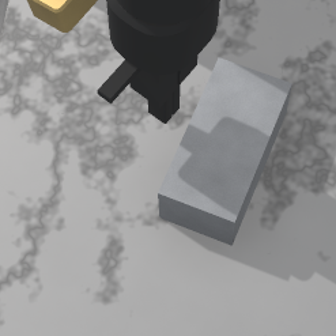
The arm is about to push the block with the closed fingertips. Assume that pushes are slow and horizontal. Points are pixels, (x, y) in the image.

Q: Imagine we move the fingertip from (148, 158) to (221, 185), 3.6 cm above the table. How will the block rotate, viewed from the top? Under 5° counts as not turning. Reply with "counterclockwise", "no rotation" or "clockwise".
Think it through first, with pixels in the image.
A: In the image, it goes mostly right.
The center of mass is at (225, 151). Projected to the push's height, it's at (225, 144).
The push's line passes below the center of mass.
Pushing right, below the center of mass, turns it counterclockwise.
Answer: counterclockwise
